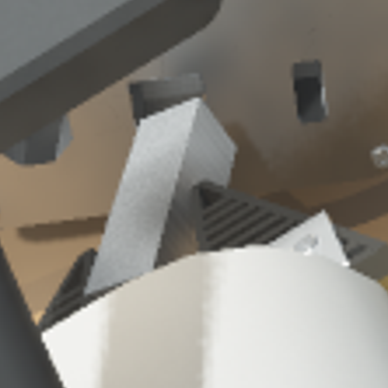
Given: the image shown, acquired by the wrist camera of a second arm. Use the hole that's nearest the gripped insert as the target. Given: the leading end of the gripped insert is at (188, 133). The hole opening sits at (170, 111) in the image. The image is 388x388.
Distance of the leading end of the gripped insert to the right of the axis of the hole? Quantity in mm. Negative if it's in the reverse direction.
+4.0
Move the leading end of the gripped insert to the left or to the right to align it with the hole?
Left
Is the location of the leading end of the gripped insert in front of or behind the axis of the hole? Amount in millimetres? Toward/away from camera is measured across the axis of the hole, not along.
In front, 2.0 mm
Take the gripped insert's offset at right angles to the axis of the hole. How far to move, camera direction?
2.0 mm away from the camera.
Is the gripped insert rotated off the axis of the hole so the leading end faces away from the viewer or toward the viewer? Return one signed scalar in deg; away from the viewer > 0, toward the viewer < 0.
-11.8
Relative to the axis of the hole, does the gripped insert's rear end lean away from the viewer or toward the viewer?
Away
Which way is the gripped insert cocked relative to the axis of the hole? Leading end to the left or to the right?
Right
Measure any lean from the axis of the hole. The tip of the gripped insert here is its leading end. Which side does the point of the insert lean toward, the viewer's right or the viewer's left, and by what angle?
The viewer's right, 9.5°
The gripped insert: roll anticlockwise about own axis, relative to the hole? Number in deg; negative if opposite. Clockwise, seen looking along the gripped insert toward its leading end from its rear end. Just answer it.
+22.6
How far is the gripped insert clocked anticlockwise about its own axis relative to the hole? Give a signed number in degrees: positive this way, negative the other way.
+22.6
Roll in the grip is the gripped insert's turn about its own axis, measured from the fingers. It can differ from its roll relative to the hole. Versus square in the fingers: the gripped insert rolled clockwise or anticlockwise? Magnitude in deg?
Anticlockwise, 1.2°
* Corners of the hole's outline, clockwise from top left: (127, 83), (200, 74), (211, 137), (140, 147)
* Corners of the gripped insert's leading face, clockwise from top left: (141, 119), (199, 96), (236, 147), (178, 168)
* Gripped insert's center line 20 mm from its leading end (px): (170, 198)
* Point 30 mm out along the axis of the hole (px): (167, 181)
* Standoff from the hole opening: 13.8 mm
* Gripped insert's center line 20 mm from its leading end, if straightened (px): (188, 182)
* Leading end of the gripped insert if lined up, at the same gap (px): (169, 141)
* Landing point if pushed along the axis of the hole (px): (189, 103)
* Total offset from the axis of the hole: 4.5 mm
